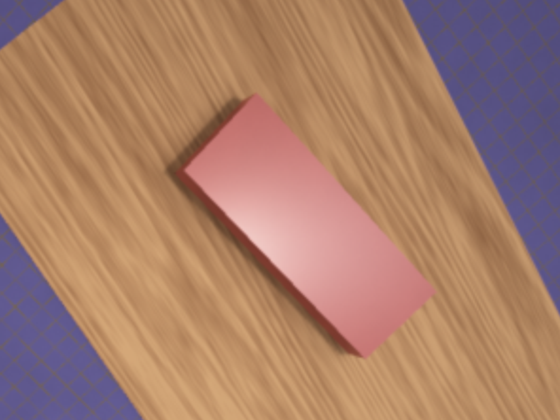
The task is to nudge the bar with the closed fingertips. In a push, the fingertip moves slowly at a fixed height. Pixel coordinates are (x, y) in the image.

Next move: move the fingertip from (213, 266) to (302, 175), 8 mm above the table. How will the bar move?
It slides, and turns clockwise by about 35° (seen from above).
